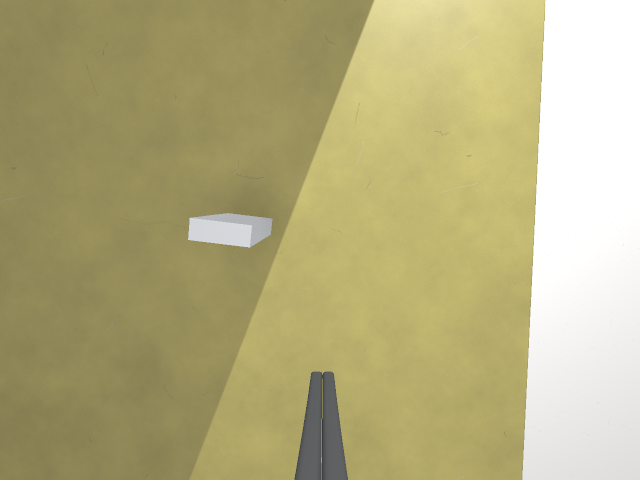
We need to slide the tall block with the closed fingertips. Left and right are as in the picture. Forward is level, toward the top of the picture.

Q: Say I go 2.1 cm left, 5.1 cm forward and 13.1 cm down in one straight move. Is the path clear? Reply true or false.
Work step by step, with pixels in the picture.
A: Path of the gripper's tip: [322, 382] to [298, 235]
Height above the table: 14.3 cm to 1.2 cm
Nothing is in the way.
Answer: true
